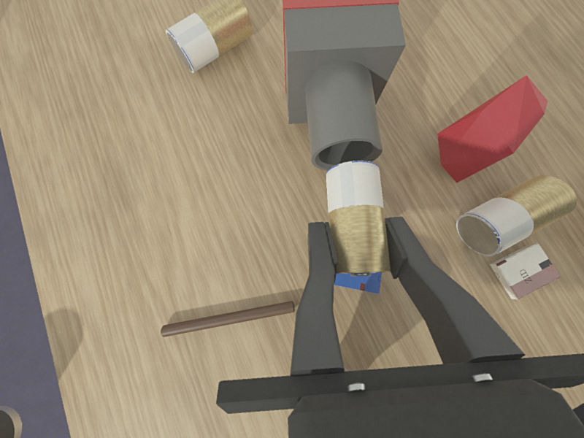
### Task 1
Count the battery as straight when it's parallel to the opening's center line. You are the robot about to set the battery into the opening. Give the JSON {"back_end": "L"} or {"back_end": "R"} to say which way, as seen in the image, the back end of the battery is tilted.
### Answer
{"back_end": "L"}

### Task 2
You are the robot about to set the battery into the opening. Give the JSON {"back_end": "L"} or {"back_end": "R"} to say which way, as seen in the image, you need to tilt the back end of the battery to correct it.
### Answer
{"back_end": "R"}

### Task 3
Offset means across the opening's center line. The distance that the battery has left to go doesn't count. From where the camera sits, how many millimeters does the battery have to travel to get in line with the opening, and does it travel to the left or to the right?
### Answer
2 mm, to the left

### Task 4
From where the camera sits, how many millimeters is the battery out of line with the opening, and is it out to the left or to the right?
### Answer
2 mm, to the right

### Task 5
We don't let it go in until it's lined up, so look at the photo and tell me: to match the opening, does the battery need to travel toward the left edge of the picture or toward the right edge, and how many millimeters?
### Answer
Toward the left edge, 2 mm
